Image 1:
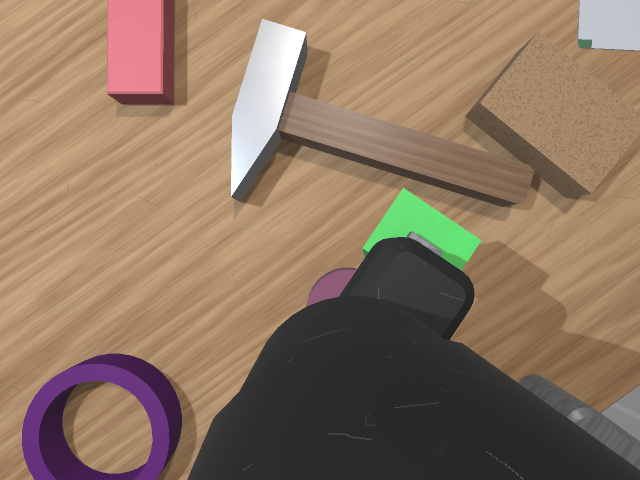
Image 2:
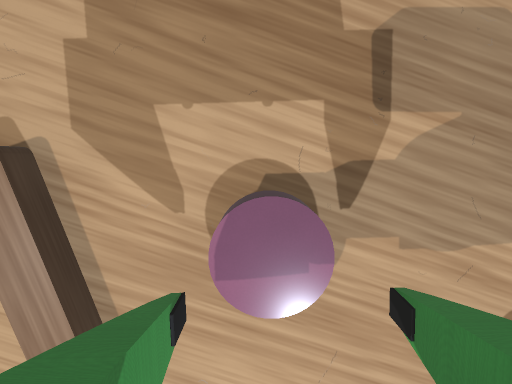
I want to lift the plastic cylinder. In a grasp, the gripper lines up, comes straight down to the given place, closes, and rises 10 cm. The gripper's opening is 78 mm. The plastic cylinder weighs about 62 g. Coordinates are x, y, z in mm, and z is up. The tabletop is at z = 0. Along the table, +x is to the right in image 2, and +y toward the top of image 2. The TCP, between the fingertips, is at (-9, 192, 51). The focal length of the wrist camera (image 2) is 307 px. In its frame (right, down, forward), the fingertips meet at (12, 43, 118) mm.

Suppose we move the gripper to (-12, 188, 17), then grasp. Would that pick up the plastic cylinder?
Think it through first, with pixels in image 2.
Open fingertips: (195, 281) and (352, 277)
Their height above the table: 17 mm
Way in: clear.
The fingers overlap it by 8 mm from their tips.
Width at the pads: 55 mm
Once gripped, the pads press on it about 20° from head-on.
Weight: about 62 g
Center of mass: (270, 250), 13 mm horizontally from the middle of where it's gripped
The pads can hold that.
Answer: Yes

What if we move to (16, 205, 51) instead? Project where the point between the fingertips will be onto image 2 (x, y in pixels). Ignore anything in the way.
(353, 273)

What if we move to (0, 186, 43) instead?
(306, 310)

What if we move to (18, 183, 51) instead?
(356, 328)

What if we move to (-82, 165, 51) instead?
(101, 370)

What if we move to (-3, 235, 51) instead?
(304, 194)

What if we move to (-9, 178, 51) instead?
(286, 340)

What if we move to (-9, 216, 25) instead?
(282, 227)
